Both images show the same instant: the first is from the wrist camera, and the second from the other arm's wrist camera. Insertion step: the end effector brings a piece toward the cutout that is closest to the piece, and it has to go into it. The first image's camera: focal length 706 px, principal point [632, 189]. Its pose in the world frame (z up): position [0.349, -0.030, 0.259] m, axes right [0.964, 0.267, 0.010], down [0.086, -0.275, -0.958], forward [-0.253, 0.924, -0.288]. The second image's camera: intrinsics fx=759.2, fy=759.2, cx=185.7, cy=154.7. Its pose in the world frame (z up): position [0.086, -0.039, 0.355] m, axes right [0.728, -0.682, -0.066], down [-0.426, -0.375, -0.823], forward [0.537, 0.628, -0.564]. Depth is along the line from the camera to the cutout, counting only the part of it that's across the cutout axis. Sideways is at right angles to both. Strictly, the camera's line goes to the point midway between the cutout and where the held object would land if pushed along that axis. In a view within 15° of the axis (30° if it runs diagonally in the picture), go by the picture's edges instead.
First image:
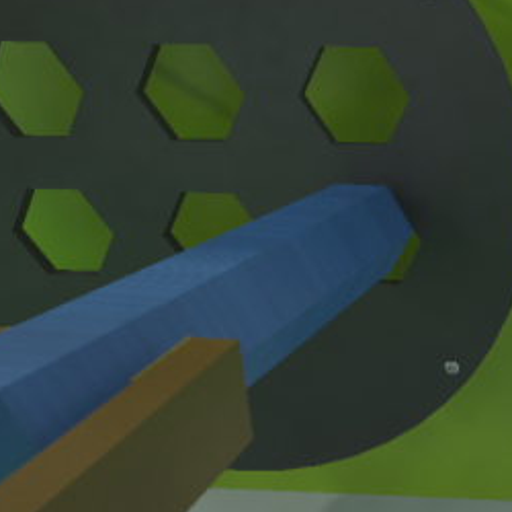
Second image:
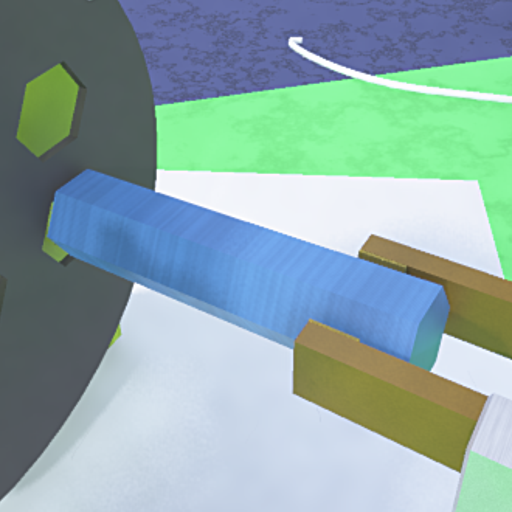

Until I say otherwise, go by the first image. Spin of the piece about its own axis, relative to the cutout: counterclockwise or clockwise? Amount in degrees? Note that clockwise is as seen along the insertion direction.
1° clockwise
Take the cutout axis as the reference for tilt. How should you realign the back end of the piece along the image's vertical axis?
Tilt it down
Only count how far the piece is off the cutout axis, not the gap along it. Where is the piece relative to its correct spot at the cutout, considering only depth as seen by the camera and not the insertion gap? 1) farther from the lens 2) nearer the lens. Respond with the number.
2
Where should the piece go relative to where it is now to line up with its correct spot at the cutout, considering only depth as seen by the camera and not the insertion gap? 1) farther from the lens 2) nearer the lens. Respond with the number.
1
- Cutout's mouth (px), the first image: [368, 241]
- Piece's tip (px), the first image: [363, 228]
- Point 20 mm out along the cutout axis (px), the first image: [343, 263]
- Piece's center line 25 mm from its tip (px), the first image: [327, 250]
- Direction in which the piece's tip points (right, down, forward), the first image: [0.08, -0.22, 0.97]
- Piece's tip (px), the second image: [79, 212]
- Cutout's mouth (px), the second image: [74, 222]
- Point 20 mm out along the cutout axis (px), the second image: [114, 239]
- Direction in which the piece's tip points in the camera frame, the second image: [-0.80, -0.23, 0.55]
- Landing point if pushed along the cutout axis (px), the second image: [72, 209]
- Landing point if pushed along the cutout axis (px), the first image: [367, 224]
